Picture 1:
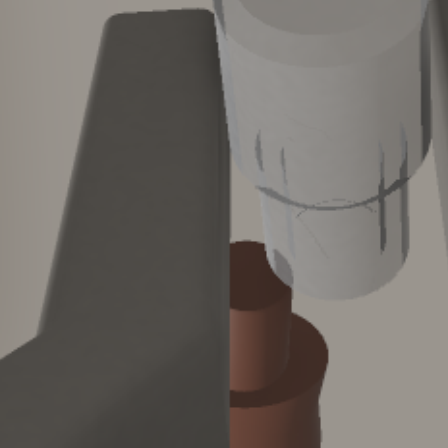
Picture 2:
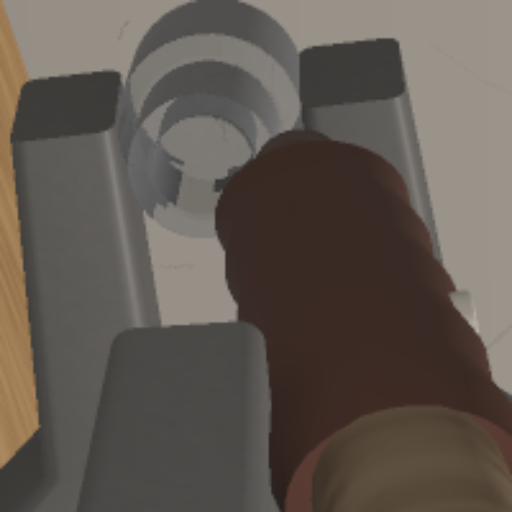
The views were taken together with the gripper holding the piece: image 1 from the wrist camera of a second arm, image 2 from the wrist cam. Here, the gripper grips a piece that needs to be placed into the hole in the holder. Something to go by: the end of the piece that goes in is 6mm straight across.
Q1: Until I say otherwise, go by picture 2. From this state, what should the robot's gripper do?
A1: Tilt the piece's back end 6° left, pivoting on its leading end. Shift the piece 6.0 mm left. Then slide it straight in.
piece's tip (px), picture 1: x=247, y=275
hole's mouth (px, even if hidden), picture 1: x=337, y=241
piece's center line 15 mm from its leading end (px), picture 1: x=241, y=410
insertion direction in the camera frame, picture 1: [-0.06, -0.74, -0.68]
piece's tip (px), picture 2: x=299, y=175
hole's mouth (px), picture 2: x=202, y=166
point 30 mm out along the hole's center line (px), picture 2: x=176, y=317
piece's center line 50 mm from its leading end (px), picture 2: x=402, y=476
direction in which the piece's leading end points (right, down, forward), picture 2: [-0.11, -0.27, 0.96]
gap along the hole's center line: 1.9 mm
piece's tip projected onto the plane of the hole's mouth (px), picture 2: x=299, y=167
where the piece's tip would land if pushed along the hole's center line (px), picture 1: x=244, y=256

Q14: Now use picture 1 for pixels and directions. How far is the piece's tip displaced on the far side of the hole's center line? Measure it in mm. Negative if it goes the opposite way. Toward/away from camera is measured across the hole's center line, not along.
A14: -0.5

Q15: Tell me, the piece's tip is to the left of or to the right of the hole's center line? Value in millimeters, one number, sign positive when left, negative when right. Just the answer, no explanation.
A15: 6.0
